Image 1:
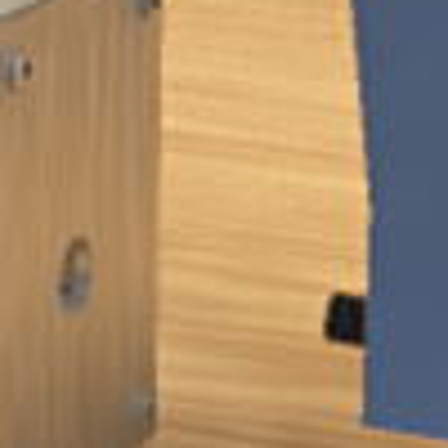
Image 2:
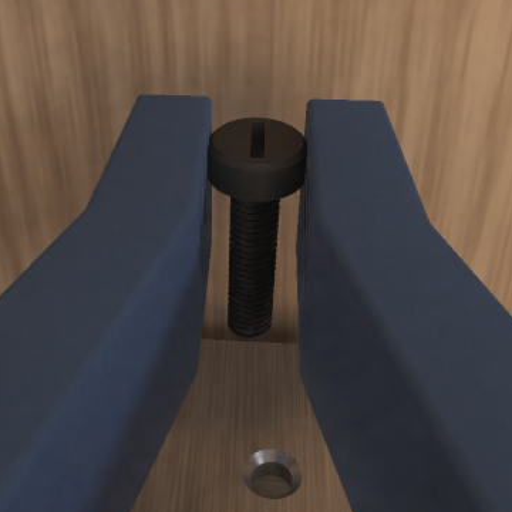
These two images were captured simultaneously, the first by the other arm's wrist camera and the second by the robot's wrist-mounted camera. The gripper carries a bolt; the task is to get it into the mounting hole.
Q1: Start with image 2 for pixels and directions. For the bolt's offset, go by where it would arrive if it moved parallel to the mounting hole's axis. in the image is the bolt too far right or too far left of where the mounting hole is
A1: too far left
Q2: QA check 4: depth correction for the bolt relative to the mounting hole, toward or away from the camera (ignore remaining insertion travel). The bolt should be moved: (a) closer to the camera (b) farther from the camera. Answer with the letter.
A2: a
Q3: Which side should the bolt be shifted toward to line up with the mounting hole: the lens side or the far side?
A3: the lens side
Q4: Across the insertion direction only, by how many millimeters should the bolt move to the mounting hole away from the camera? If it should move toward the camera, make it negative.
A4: -2 mm
